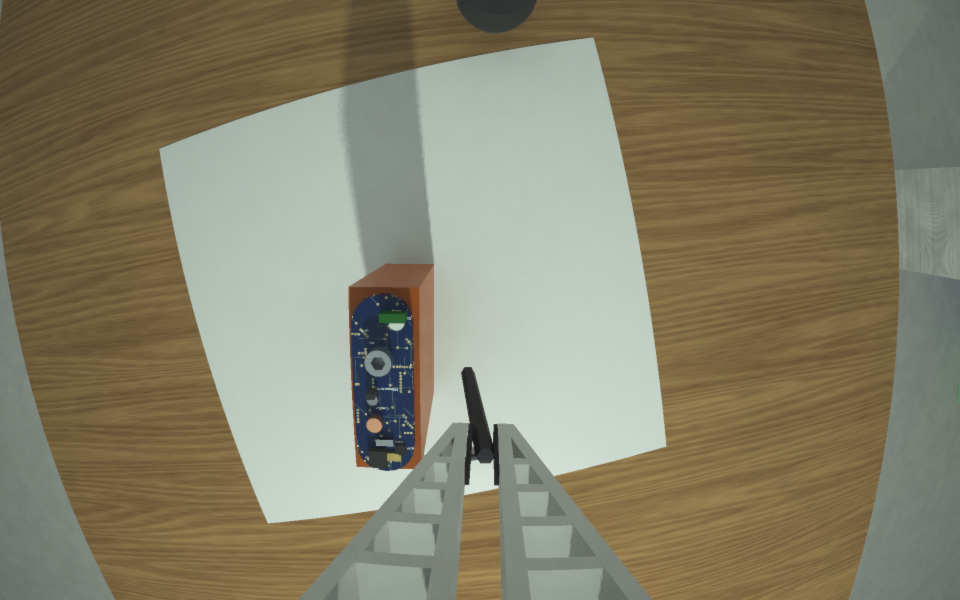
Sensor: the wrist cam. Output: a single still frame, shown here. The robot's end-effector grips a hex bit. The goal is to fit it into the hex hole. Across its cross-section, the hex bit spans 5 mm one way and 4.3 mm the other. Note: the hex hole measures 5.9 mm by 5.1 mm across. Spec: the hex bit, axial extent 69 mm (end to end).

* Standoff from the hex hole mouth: 12.5 mm
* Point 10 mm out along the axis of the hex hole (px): (373, 371)
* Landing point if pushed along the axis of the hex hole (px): (467, 363)
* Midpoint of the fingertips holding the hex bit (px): (483, 430)
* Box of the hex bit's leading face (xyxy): [461, 366, 474, 378]
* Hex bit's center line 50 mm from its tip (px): (479, 425)
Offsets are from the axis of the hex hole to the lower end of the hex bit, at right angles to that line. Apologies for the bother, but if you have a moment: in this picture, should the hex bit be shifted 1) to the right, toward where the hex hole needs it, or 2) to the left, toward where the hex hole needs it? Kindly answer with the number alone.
2
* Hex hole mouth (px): (377, 363)
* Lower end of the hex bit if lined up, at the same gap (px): (372, 373)
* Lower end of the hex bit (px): (467, 372)
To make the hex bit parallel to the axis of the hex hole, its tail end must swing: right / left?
Left
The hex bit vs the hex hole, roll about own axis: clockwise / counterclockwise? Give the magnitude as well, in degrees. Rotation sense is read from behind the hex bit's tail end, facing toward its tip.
0°
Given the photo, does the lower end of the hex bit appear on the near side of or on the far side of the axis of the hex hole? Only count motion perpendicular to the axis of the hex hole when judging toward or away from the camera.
Near side
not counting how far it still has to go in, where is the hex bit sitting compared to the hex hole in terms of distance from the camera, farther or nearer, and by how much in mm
nearer, 10.2 mm
